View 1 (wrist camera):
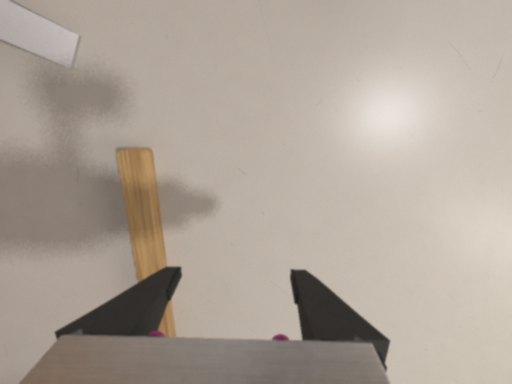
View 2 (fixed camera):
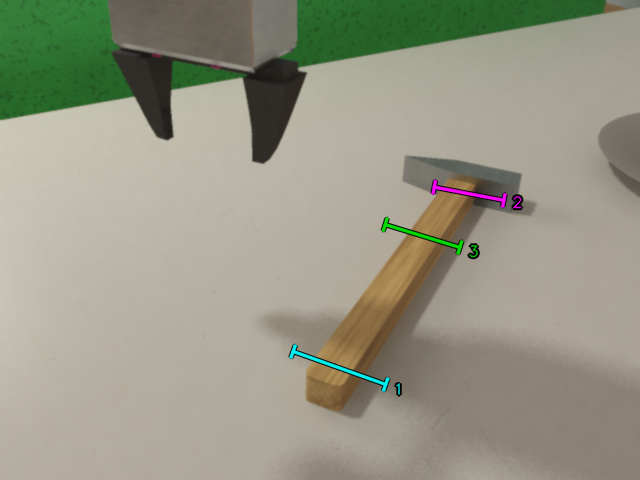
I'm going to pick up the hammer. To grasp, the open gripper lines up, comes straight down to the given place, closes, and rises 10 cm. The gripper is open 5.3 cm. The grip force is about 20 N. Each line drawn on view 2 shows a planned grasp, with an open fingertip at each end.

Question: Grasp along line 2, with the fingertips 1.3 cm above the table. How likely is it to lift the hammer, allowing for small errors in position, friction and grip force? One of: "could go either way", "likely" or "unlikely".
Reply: likely
